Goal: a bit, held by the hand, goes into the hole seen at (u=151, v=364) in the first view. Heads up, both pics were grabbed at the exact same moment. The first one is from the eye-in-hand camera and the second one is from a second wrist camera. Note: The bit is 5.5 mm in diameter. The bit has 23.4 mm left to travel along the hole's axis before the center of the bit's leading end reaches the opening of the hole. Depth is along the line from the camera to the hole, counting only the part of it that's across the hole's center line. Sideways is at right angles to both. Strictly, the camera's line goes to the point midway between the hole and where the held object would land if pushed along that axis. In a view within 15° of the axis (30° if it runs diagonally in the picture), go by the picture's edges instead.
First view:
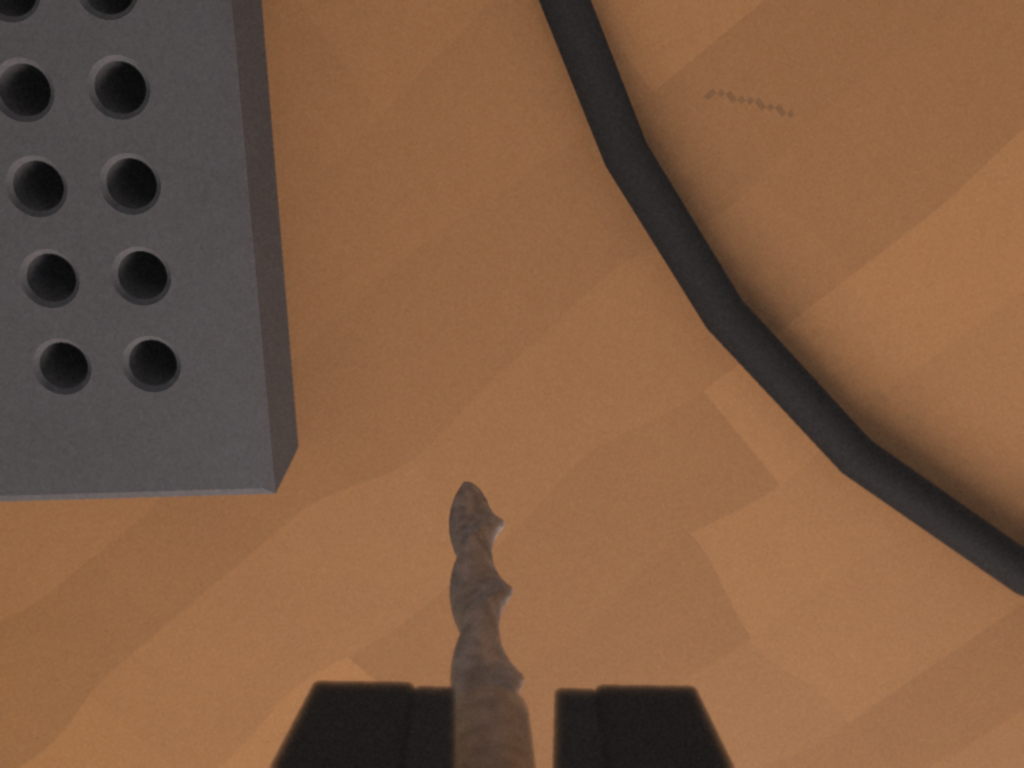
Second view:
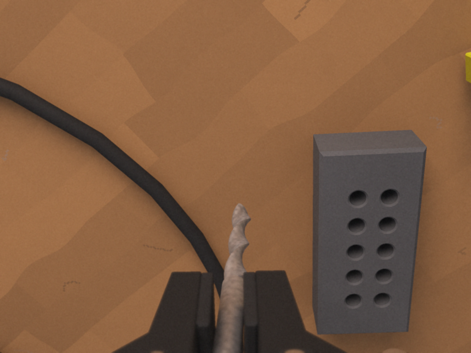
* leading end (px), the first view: (475, 504)
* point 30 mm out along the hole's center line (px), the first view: (57, 448)
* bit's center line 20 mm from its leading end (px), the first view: (481, 598)
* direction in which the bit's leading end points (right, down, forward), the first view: [-0.06, -0.30, 0.95]
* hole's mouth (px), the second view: (358, 199)
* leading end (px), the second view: (242, 211)
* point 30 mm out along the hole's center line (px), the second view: (378, 246)
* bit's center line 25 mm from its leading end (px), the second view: (237, 256)
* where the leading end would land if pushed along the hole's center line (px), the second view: (242, 178)
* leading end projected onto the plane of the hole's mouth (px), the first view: (478, 430)

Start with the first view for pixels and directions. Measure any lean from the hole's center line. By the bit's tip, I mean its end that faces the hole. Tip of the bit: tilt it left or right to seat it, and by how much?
Right by 2.6°

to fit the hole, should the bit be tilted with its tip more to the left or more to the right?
right

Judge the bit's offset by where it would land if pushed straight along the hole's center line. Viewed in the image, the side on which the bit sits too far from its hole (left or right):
Right

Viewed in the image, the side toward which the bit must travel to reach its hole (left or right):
Left

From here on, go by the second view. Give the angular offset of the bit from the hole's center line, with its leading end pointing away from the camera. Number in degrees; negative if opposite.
1.6

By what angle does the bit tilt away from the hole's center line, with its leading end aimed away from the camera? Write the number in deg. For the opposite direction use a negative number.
1.6
